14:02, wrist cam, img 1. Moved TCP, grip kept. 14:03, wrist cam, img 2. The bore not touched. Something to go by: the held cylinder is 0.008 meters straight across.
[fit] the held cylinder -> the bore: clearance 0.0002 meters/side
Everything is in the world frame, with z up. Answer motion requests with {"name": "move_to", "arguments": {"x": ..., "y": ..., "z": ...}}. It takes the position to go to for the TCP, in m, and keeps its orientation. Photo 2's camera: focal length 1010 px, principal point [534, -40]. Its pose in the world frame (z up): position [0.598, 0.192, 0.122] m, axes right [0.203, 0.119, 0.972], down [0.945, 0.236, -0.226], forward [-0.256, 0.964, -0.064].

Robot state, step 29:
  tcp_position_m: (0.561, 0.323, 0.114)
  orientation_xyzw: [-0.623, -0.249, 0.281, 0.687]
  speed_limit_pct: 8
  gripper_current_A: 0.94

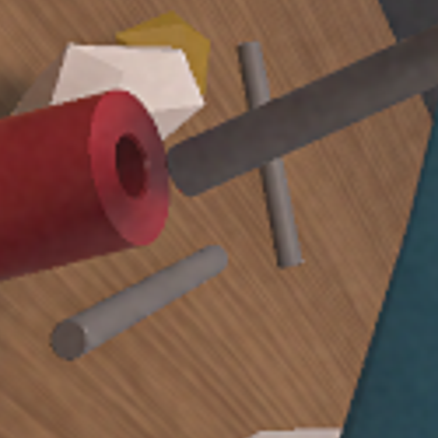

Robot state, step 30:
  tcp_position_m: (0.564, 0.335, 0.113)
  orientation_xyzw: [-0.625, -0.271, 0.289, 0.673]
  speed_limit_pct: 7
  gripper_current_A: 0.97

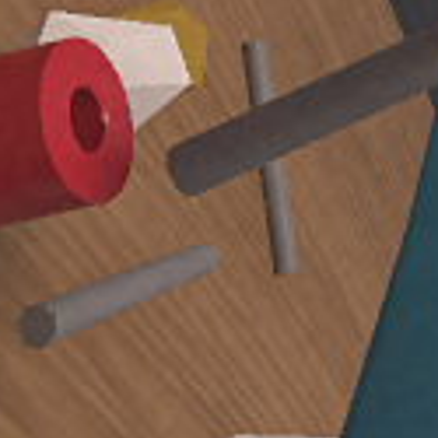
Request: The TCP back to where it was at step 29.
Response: {"name": "move_to", "arguments": {"x": 0.561, "y": 0.323, "z": 0.114}}

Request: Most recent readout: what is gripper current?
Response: 0.97 A
